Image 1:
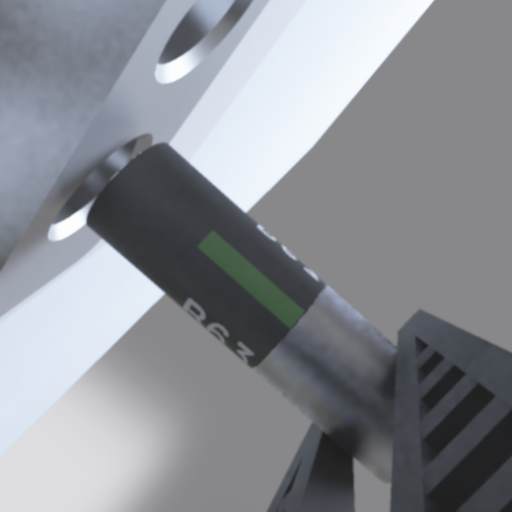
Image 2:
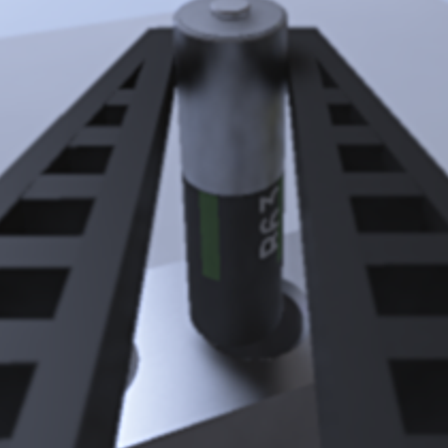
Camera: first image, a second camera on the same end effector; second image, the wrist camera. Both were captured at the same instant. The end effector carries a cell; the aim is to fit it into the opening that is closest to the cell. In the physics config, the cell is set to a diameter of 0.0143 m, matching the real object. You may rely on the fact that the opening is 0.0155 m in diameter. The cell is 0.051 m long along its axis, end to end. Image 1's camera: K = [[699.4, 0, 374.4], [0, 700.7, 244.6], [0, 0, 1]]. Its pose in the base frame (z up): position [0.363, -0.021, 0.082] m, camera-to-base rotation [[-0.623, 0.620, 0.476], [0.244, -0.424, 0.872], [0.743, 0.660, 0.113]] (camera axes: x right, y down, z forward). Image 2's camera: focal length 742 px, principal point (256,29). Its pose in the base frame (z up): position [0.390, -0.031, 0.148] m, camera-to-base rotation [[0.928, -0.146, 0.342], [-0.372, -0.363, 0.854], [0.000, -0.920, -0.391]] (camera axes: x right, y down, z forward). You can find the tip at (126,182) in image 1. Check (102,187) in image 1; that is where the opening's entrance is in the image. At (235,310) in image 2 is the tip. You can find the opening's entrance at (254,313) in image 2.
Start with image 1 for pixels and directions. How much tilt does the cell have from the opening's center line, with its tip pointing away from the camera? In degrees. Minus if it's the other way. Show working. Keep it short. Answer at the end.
Tip at (126,182)
30 mm back along its center line: (304,339)
If it were straight, that would be at (305,336)
The difference has a component of 1.2 px closer to the camera
At about 0.96 px/mm, that's 1.2 / 0.96 = 1.2 mm
Its rear end leans asin(1.2 / 30) = 2° that way, so its tip points farther from the camera
Answer: 2

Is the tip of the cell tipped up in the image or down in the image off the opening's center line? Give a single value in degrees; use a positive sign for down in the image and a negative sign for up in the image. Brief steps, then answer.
Tip at (126,182)
30 mm back along its center line: (304,339)
If it were straight, that would be at (305,336)
The difference has a component of 3.1 px down in the image
At about 7.8 px/mm, that's 3.1 / 7.8 = 0.4 mm
Its rear end leans asin(0.4 / 30) = 1° that way, so its tip points up in the image
Answer: -1

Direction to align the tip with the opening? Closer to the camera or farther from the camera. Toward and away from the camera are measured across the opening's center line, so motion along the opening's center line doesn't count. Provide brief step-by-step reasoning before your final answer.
Image 1: tip at (126,182), opening at (102,187)
Image 2: tip at (235,310), opening at (254,313)
Let g be the gap along the axis, d the offset away from image 1's camera, and s the offset downward in image 1
s ≈ -2.4 mm
In image 1 it looks 1.6 mm out along the axis: 0.98 g + 0.21 d = 1.6
In image 2 it looks 0.5 mm out along the axis: 0.72 g + 0.66 d - 0.2 s = 0.5
Solving: g = 2.1 mm, d = -2.3 mm
Answer: Farther
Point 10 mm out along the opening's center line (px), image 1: (163,238)
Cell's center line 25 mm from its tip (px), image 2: (233,177)
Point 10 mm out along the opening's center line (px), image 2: (254,262)
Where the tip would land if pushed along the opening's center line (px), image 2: (235,321)
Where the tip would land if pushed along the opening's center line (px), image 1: (112,170)

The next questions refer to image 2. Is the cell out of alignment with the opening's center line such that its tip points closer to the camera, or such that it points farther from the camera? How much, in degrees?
3° farther

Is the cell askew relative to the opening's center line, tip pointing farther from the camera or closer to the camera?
Farther
